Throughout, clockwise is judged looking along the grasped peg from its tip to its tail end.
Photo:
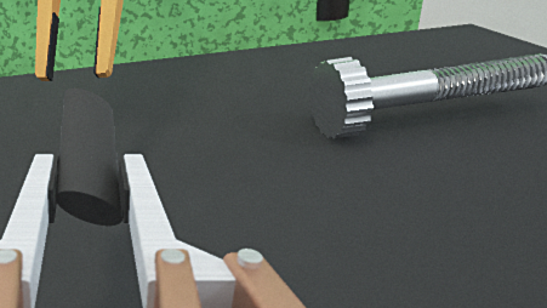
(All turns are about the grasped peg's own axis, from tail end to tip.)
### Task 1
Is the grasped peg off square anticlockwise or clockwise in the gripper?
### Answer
Anticlockwise

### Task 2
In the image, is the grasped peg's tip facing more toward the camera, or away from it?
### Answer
Away

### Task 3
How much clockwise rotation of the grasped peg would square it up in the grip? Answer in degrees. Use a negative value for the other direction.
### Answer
+30
